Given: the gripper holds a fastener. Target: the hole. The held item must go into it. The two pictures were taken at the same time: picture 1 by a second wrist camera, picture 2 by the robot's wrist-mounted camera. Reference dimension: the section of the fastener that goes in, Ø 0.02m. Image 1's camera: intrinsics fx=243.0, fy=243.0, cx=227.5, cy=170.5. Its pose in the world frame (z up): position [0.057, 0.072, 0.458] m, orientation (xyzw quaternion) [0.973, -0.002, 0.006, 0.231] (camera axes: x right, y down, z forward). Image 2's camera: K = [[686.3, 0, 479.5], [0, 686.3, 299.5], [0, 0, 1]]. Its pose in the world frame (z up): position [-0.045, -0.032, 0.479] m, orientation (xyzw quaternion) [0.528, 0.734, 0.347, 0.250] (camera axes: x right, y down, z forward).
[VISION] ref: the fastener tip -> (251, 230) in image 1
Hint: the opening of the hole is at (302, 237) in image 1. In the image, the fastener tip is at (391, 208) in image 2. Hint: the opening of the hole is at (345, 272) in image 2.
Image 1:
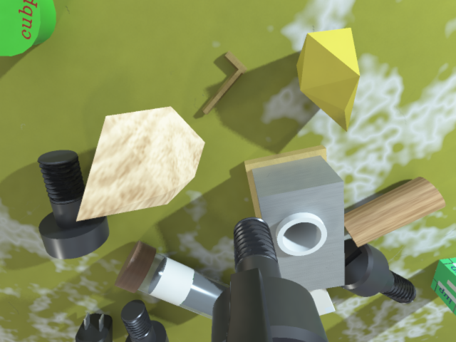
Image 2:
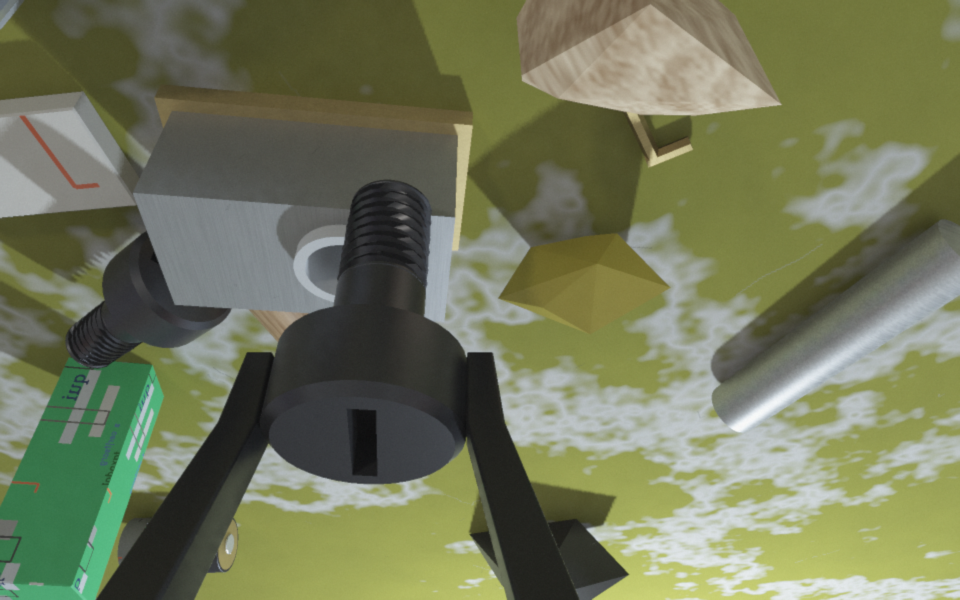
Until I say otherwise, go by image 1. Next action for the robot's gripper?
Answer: Shift the fastener 25.5 mm to the right and 14.7 mm away from the viewer. Then guide it straight in.
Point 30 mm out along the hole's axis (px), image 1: (321, 284)
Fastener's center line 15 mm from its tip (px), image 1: (254, 251)
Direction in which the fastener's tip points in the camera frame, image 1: [-0.01, -0.45, 0.89]
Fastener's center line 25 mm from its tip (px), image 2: (382, 286)
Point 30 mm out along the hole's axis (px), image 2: (329, 363)
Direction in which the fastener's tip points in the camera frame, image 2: [0.00, -0.77, 0.64]
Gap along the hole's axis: 1.6 mm
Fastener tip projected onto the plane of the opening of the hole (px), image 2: (392, 204)
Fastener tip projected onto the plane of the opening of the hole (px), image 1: (251, 228)
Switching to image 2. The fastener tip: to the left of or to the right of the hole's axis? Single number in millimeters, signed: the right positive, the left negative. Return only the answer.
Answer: 9.3
